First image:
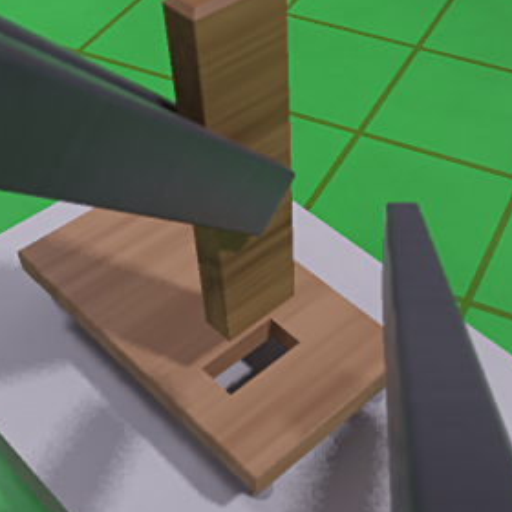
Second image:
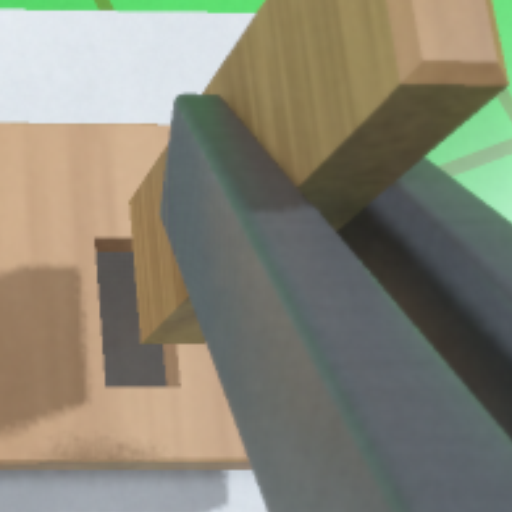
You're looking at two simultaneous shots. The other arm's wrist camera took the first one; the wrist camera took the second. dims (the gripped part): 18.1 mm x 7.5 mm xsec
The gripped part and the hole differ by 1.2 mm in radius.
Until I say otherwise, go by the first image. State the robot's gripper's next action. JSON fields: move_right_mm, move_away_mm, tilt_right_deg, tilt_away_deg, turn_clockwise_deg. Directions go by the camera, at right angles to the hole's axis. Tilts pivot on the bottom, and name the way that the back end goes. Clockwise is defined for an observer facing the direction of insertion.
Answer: {"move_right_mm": -0.7, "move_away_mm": -0.5, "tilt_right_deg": 0, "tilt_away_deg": 0, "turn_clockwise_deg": 0}
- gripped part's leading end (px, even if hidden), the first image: x=251, y=311
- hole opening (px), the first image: x=251, y=355
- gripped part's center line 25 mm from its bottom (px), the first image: x=244, y=226
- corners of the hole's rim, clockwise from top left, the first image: x=201, y=368, x=270, y=318, x=300, y=342, x=230, y=395
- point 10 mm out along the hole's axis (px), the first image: x=249, y=326
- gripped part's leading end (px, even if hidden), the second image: x=163, y=274
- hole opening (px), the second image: x=136, y=310
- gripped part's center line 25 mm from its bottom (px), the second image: x=223, y=205
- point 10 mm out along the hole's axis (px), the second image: x=155, y=290
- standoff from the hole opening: 14.0 mm
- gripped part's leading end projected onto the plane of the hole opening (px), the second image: x=136, y=304
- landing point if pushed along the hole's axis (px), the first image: x=254, y=353
